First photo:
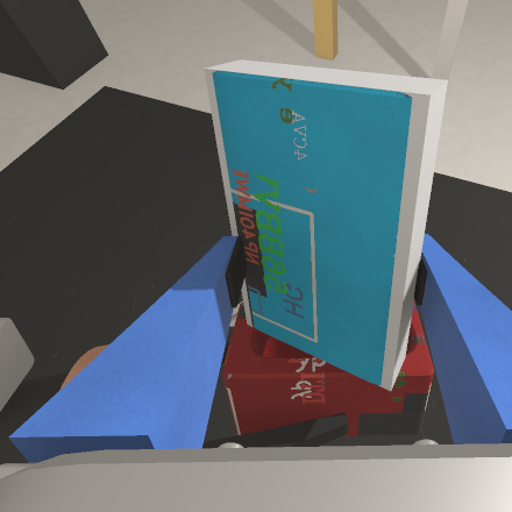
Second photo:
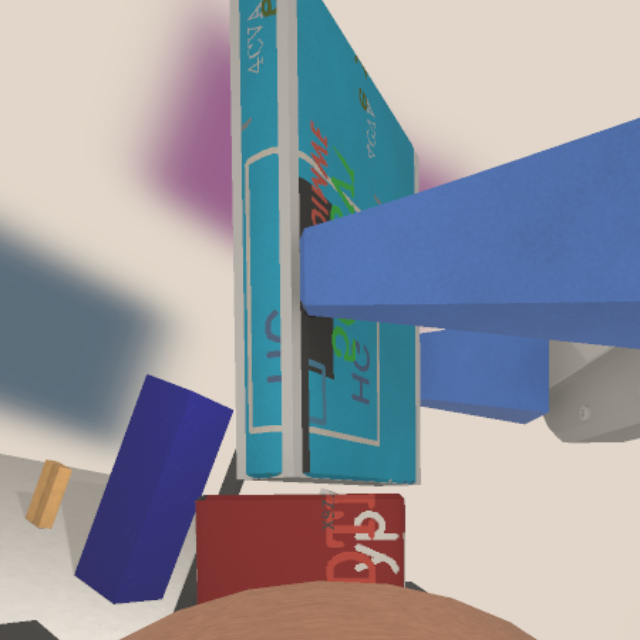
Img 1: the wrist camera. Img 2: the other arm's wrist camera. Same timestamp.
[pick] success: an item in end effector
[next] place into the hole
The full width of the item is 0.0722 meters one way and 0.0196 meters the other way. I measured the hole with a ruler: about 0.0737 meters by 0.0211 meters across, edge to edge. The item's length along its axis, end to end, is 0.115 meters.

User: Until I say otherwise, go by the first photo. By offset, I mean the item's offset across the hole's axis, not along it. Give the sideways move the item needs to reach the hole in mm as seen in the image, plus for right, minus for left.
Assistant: +5.6 mm
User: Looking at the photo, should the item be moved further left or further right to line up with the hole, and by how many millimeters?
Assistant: Further right, 5.6 mm
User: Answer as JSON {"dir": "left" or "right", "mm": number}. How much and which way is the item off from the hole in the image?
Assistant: {"dir": "left", "mm": 5.6}
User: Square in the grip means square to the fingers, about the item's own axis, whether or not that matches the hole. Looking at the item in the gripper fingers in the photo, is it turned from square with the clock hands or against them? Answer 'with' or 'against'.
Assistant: with
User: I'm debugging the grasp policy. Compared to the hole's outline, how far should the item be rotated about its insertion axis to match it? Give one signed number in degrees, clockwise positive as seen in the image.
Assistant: -29°
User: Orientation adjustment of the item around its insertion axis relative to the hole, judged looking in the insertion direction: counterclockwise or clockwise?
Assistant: counterclockwise
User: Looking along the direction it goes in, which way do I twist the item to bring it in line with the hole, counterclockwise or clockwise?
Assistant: Twist it 29° counterclockwise.
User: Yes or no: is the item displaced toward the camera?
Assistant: Yes
